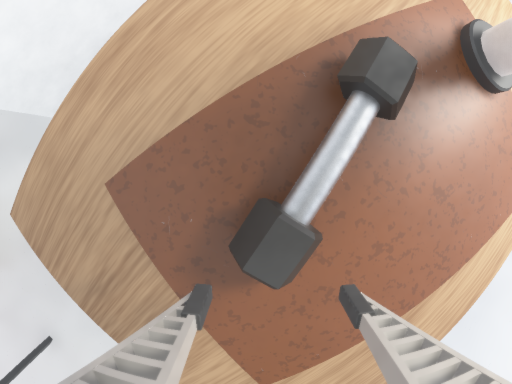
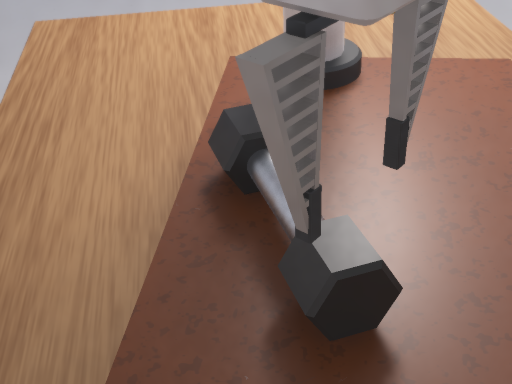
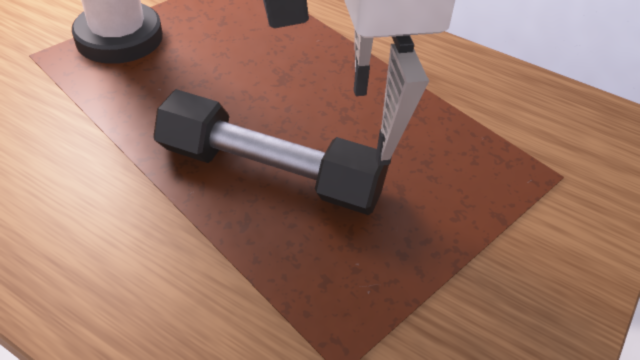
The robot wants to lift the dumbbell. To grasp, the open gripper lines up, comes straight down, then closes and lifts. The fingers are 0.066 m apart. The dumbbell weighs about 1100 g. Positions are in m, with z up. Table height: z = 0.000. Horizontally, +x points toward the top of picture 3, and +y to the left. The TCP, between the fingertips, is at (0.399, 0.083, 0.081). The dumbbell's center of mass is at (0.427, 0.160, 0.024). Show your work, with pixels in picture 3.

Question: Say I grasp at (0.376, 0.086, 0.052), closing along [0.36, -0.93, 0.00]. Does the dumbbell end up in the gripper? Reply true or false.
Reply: Open fingertips: (323, 185) and (404, 164)
Their height above the table: 0.052 m
Way in: clear.
Between the pads: nothing. They close 0.004 m short of it.
Answer: false
